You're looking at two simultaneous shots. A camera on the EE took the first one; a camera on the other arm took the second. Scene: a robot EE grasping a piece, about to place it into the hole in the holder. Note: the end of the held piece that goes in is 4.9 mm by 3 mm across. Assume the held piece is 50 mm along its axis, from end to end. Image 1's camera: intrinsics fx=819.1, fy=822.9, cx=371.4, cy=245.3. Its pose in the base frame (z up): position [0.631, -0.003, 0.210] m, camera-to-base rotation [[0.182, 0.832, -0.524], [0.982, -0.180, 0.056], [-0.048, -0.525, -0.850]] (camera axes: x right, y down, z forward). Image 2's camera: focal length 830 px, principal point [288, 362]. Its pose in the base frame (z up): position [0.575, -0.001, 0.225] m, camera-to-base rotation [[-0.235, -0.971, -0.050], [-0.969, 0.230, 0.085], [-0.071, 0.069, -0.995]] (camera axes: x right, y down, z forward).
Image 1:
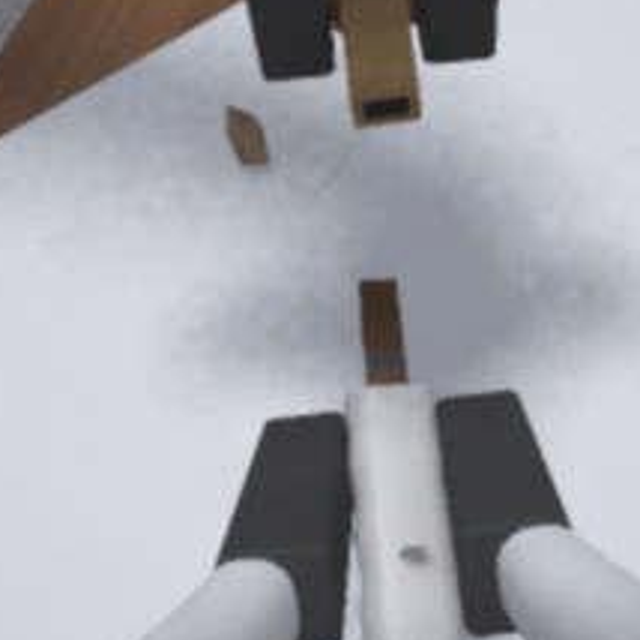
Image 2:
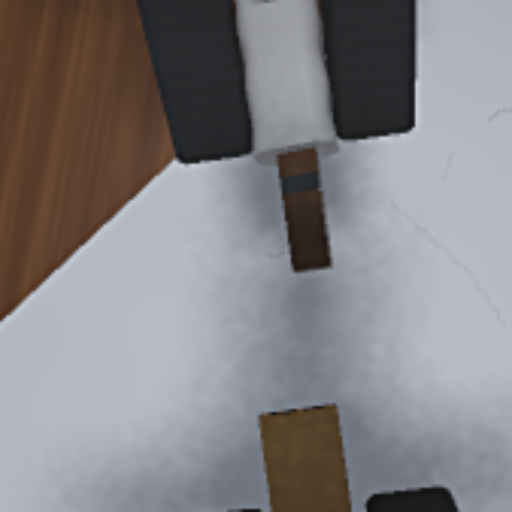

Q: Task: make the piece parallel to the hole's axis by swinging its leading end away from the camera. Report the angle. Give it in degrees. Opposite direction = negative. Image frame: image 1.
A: 0

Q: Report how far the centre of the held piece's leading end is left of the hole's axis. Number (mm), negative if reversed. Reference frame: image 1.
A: 4

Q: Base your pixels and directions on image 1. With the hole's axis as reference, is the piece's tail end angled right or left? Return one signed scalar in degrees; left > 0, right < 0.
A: 0

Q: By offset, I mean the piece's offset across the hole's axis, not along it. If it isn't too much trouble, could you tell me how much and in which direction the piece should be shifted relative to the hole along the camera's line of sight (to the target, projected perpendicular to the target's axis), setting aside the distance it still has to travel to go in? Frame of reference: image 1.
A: 14 mm toward the camera

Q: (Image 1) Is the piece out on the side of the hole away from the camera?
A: Yes

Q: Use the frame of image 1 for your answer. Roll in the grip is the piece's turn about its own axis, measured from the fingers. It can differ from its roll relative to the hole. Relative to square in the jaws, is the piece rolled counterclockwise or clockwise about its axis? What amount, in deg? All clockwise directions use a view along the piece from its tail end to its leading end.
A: Can't tell exactly from this view: probably between 16 degrees clockwise and 12 degrees counterclockwise. I'd look again from closer, or from another side.

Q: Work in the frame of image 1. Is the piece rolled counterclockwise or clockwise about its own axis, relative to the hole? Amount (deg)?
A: Can't tell exactly from this view: somewhere between 16 degrees clockwise and 12 degrees counterclockwise. I'd look again from closer, or from another side.
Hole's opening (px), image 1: [386, 108]
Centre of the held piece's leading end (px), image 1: [376, 284]
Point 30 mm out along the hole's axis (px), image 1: [414, 337]
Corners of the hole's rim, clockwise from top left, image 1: [363, 102], [407, 96], [408, 113], [366, 119]
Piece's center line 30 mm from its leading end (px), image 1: [402, 529]
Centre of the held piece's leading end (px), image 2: [313, 269]
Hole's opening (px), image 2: [297, 410]
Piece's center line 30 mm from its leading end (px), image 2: [280, 36]
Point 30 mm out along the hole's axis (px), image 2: [260, 141]
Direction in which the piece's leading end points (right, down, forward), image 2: [0.14, 0.99, 0.00]
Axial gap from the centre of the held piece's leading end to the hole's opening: 17 mm
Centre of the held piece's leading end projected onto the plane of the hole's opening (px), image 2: [331, 399]
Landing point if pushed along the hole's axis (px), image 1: [365, 174]

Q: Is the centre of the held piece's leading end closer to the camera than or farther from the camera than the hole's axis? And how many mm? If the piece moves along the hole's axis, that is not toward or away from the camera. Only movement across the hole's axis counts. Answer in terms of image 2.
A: Farther, 14 mm

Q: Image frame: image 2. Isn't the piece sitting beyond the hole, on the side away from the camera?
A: Yes

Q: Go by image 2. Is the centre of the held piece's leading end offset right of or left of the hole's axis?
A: Right
